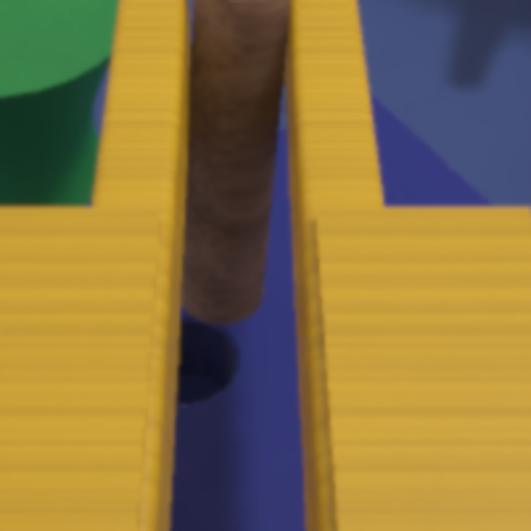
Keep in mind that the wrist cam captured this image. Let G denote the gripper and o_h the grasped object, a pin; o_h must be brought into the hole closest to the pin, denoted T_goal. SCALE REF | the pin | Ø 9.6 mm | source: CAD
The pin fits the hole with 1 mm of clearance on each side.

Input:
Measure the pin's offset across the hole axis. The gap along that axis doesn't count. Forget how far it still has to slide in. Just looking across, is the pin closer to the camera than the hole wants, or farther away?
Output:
farther away

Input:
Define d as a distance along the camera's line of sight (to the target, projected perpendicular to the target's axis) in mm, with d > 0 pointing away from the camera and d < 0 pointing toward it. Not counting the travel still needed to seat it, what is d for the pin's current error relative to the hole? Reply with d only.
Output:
2
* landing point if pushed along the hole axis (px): [220, 344]
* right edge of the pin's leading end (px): [256, 297]
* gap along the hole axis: 8 mm
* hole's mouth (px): [185, 358]
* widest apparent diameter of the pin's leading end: 74 px
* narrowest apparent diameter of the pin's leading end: 53 px

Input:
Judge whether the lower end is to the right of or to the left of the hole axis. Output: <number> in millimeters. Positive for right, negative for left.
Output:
+4

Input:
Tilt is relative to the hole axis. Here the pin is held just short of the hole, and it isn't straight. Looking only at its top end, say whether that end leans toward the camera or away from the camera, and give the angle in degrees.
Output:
Away from the camera, 3°
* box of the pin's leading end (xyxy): [183, 270, 256, 324]

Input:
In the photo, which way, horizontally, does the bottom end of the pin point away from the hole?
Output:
Left

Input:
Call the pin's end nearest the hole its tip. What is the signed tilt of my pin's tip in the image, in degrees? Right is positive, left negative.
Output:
-4°
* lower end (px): [220, 296]
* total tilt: 5°
